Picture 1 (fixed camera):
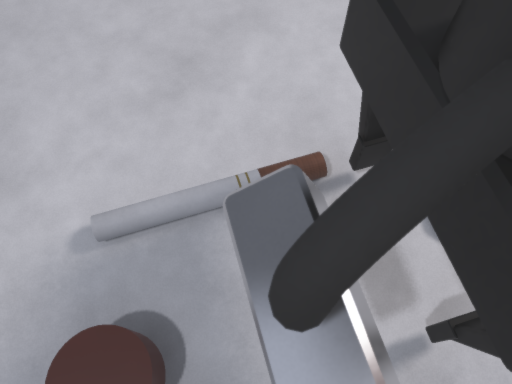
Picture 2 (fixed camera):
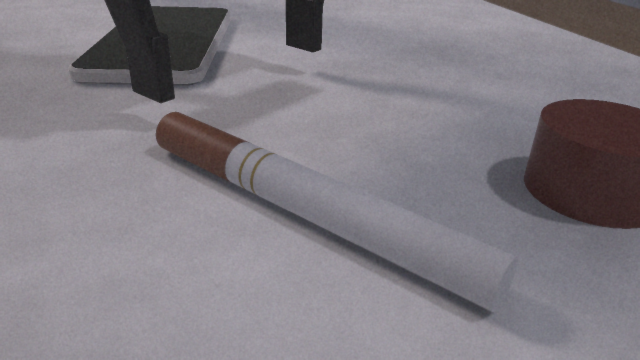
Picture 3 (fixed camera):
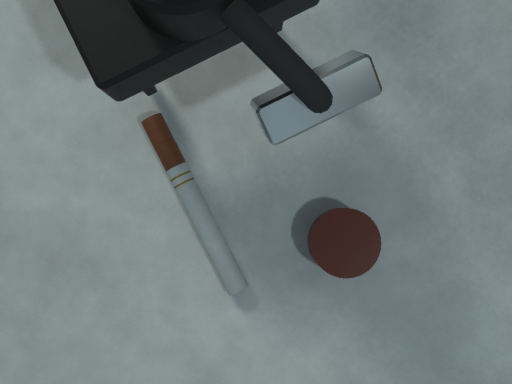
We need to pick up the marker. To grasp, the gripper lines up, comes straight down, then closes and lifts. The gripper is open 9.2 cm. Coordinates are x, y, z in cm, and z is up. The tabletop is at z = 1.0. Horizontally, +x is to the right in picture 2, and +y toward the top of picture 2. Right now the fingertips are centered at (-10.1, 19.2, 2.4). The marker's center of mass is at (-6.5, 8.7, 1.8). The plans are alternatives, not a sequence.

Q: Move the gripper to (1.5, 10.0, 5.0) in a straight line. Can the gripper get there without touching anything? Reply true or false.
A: true

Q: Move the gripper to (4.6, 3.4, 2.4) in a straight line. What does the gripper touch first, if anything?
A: The marker

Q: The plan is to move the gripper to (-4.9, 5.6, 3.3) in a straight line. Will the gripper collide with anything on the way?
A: Yes.

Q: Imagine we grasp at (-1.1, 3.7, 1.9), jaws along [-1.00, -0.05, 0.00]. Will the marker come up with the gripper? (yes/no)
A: no

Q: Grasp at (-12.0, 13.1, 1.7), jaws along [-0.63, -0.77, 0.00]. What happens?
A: It's held firmly, and lifts cleanly.

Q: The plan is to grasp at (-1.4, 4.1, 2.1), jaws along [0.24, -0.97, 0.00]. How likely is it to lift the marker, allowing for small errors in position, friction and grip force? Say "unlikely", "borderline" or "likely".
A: unlikely

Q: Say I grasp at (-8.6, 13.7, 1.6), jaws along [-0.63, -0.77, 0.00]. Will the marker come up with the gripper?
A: Yes

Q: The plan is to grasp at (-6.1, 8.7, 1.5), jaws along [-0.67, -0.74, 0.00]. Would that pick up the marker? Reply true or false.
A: true

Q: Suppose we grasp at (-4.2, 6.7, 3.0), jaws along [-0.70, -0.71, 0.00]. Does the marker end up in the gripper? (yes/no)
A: no

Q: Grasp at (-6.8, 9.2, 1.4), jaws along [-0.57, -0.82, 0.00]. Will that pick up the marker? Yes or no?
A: Yes

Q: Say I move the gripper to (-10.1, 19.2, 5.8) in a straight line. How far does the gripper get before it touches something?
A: All the way

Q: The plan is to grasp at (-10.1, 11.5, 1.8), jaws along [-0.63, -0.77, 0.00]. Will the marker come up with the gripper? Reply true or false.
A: true

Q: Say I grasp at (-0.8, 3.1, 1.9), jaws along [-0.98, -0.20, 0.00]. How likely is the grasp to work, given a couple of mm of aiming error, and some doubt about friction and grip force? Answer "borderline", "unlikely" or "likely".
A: unlikely

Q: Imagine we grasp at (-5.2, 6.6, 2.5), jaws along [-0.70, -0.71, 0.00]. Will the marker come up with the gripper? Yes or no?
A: No
